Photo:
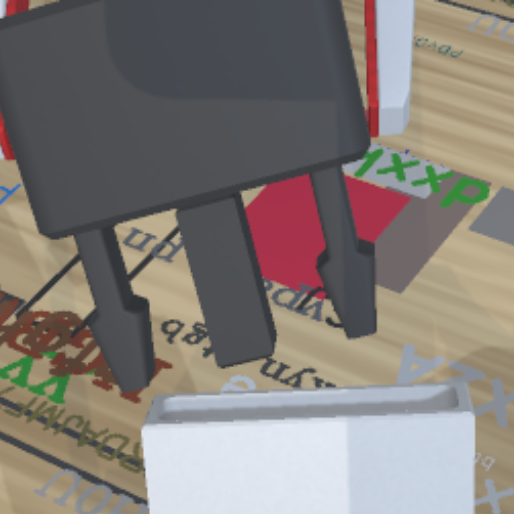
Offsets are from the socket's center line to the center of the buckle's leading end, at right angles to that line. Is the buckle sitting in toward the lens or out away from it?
out
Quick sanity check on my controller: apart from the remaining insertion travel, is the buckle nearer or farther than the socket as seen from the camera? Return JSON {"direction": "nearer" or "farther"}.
{"direction": "farther"}
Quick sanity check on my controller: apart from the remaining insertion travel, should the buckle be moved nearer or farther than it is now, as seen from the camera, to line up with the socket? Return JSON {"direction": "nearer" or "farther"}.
{"direction": "nearer"}
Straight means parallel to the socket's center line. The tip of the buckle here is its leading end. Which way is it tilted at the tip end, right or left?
right
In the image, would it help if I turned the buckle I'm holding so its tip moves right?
No
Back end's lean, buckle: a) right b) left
b
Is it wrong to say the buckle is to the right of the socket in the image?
Yes
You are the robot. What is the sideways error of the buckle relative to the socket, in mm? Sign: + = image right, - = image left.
-6.3 mm
